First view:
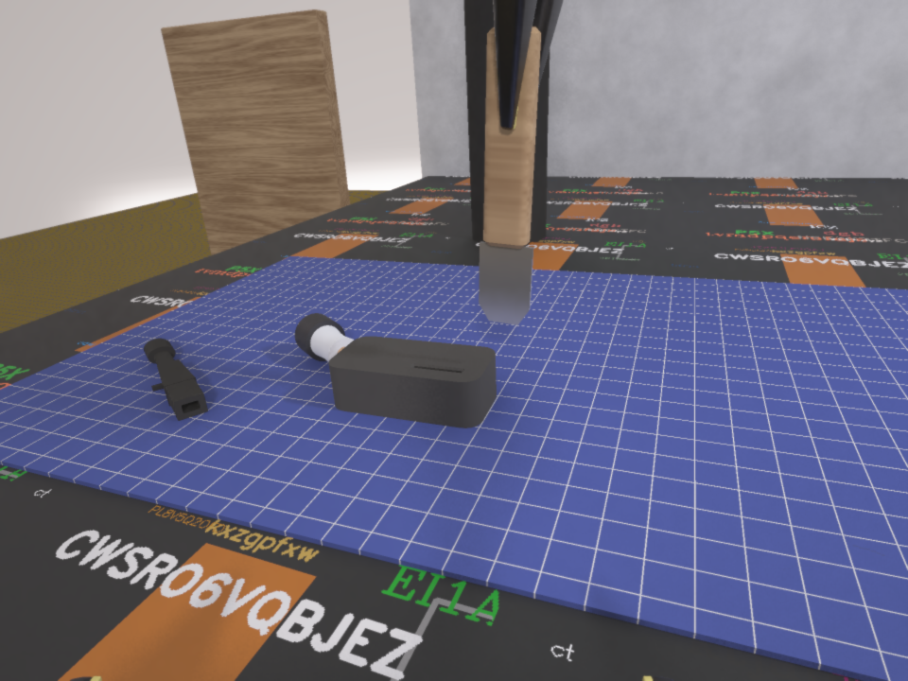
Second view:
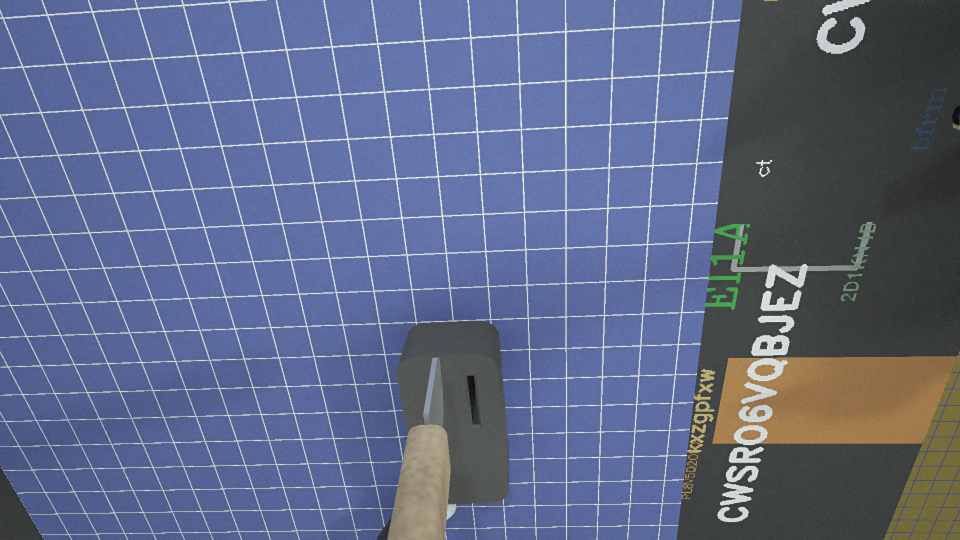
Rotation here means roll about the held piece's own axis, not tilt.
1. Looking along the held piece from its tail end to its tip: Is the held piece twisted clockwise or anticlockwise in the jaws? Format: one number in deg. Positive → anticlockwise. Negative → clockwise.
3
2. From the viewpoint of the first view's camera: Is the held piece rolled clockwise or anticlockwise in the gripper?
Anticlockwise
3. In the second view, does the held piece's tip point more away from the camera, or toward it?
Away
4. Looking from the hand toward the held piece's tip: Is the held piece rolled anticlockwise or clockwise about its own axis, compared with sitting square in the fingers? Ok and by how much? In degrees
Anticlockwise, 3°
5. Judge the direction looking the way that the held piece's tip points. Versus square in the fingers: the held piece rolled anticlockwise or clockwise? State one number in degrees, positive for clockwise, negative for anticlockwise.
-3
